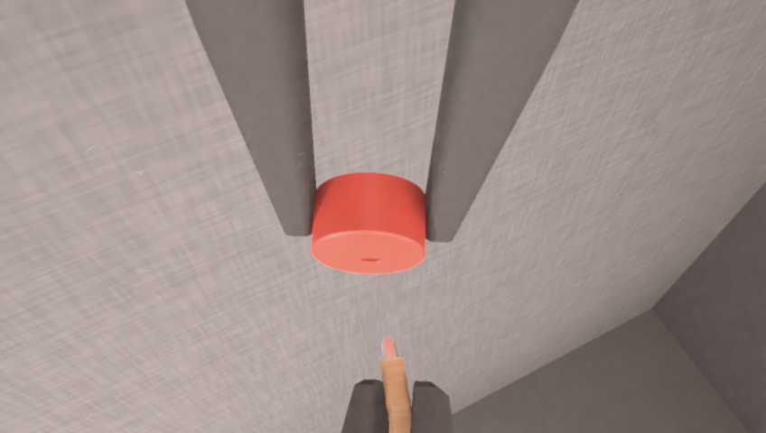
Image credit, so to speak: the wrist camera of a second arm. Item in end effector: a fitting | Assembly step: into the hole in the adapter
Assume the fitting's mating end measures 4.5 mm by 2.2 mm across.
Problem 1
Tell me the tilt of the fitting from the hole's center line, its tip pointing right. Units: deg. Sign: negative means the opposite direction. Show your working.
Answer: Tip at (387,337)
20 mm back along its center line: (399,406)
If it were straight, that would be at (385,407)
The difference has a component of 13.3 px right
At about 3.5 px/mm, that's 13.3 / 3.5 = 3.8 mm
Its tail end leans asin(3.8 / 20) = 11° that way, so its tip points left
Answer: -11

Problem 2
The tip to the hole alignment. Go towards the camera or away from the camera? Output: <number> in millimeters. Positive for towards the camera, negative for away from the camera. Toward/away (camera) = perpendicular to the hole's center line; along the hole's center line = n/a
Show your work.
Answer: Tip at (387,337), hole at (370,260)
Gap along the axis ≈ 11.5 mm
Pushed straight in, it lands at (388,300)
Its miss has a component of 39.0 px away from the camera
Scale that way ≈ 1.13 px/mm
Offset = 39.0 / 1.13 = 34.5 mm
Answer: 34.5

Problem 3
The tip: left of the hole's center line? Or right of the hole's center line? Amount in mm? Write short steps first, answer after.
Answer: Tip at (387,337), hole at (370,260)
Gap along the axis ≈ 11.5 mm
Pushed straight in, it lands at (388,300)
Its miss has a component of 19.3 px right
Scale that way ≈ 3.54 px/mm
Offset = 19.3 / 3.54 = 5.5 mm
Answer: Right, 5.5 mm
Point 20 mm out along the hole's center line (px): (367,337)
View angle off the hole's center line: 70°
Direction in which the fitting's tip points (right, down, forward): [-0.16, -0.89, 0.42]
